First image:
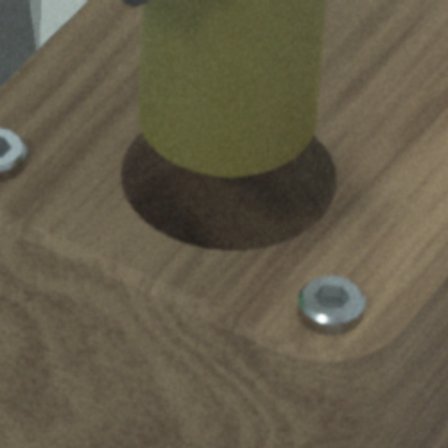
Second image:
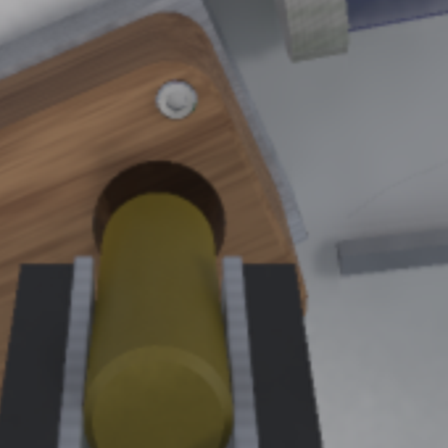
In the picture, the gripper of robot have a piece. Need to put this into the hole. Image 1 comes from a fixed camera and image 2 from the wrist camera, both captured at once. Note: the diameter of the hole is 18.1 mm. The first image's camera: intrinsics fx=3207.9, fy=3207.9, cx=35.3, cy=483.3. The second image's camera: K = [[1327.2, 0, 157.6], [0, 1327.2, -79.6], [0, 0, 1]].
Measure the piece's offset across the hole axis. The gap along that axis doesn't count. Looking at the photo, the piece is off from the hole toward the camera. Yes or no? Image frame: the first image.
No
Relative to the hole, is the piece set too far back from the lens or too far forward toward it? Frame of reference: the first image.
Too far back from the lens, 0.8 mm.
